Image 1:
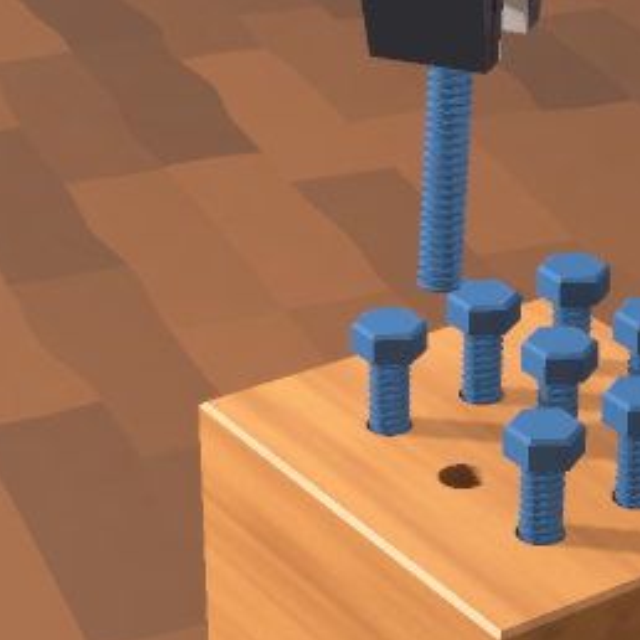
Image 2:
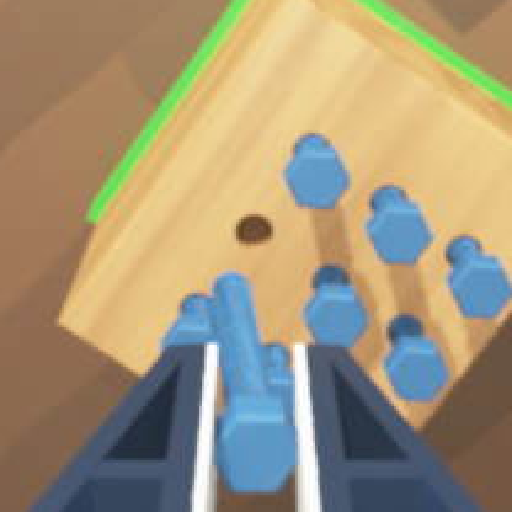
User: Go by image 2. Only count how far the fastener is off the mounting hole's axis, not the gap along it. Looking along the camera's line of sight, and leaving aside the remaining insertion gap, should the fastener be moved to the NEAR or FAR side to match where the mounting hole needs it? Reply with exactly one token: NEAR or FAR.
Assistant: FAR
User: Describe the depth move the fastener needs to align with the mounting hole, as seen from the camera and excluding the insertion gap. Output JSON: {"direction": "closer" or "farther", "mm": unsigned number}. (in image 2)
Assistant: {"direction": "farther", "mm": 2.0}
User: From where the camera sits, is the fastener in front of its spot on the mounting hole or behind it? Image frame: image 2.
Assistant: in front
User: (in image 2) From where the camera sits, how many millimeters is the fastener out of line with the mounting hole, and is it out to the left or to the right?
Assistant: 2.9 mm, to the left
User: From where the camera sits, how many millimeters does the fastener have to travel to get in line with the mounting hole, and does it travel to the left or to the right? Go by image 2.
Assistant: 2.9 mm, to the right
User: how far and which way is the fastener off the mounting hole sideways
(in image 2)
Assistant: 2.9 mm left
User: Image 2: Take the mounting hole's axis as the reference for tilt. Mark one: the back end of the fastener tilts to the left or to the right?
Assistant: right
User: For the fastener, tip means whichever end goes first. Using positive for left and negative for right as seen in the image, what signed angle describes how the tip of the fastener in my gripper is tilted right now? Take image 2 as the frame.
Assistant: 5°
